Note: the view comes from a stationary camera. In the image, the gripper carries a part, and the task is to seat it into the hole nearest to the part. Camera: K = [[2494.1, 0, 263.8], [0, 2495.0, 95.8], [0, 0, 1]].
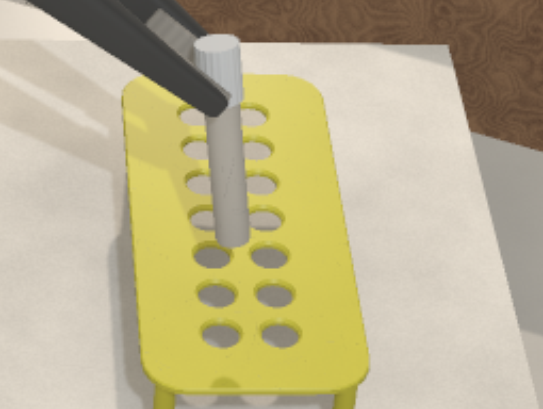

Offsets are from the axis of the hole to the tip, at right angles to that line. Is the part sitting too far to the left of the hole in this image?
No
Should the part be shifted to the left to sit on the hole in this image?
Yes
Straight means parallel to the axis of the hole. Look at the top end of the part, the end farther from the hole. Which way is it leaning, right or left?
Left
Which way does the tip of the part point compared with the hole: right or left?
Right
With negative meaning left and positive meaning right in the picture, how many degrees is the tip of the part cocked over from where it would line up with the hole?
9°
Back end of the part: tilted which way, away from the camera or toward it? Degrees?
Away from the camera, 12°
